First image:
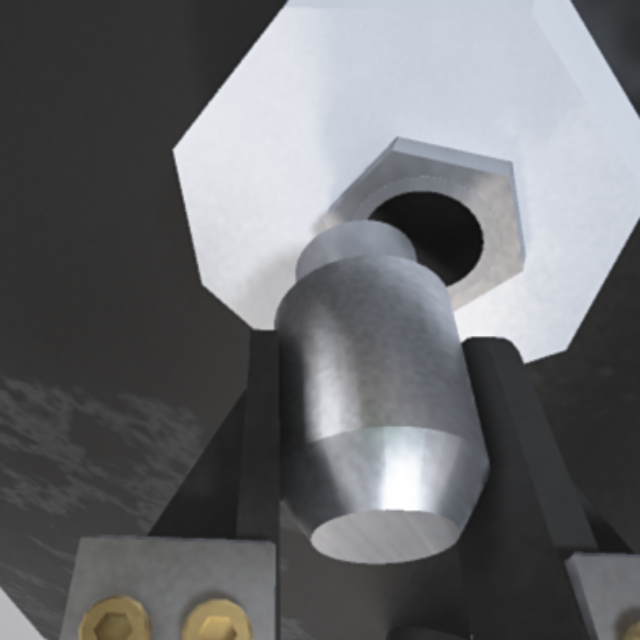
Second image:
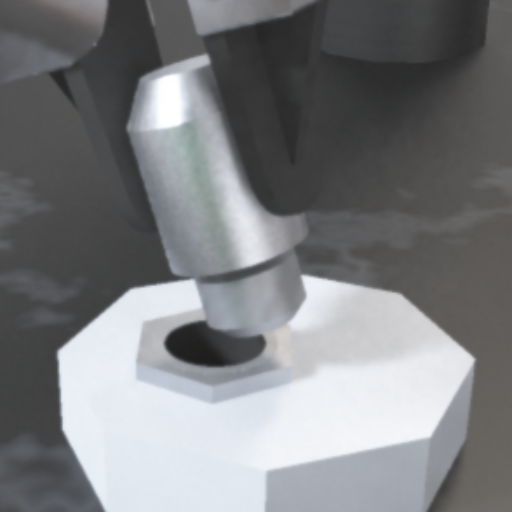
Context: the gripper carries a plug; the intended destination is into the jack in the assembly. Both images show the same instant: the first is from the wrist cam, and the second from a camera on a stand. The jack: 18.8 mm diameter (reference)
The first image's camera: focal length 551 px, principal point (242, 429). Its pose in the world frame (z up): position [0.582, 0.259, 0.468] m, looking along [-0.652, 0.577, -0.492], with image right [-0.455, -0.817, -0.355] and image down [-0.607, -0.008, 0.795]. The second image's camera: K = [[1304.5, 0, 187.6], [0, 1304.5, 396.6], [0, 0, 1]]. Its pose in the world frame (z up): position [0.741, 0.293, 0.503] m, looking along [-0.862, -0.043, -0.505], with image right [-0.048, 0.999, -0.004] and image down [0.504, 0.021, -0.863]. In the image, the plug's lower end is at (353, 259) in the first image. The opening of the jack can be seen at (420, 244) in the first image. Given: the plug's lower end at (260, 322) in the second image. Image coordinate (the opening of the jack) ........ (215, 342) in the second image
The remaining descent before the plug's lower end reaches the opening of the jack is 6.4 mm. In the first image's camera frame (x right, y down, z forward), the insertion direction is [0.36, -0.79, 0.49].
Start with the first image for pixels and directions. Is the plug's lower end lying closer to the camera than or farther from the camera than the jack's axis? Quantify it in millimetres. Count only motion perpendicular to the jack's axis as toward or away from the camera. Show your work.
The first image: tip at (353, 259), jack at (420, 244)
The second image: tip at (260, 322), jack at (215, 342)
Let g be the gap along the axis, d the offset away from the first image's camera, and s the offset to the right in the first image
s ≈ -9.2 mm
In the first image it looks 4.2 mm out along the axis: 0.61 g + 0.79 d + 0.06 s = 4.2
In the second image it looks 3.7 mm out along the axis: 0.88 g + 0.39 d + 0.26 s = 3.7
Solving: g = 6.5 mm, d = 1.0 mm
Final answer: farther, 1.0 mm
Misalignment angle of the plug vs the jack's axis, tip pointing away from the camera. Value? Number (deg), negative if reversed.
+2
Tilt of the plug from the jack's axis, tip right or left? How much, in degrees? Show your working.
Tip at (353, 259)
30 mm back along its center line: (370, 416)
If it were straight, that would be at (294, 406)
The difference has a component of 74.6 px right
At about 7.79 px/mm, that's 74.6 / 7.79 = 9.6 mm
Its rear end leans asin(9.6 / 30) = 19° that way, so its tip points left
Final answer: left, 19 degrees
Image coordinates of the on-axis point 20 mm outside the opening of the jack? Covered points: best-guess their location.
(392, 333)
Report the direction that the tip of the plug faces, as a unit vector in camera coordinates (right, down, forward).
[0.04, -0.84, 0.54]
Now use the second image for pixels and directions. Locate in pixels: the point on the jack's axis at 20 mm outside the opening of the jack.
(215, 242)
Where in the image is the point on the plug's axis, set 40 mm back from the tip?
(197, 104)
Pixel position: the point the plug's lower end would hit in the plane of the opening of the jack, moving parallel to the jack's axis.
(260, 354)
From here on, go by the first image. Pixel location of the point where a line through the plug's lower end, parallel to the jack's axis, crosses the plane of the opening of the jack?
(363, 233)
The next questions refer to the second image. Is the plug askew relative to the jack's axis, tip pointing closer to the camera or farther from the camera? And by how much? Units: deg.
closer, 9 degrees
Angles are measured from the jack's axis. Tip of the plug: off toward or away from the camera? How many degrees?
Toward, 9°
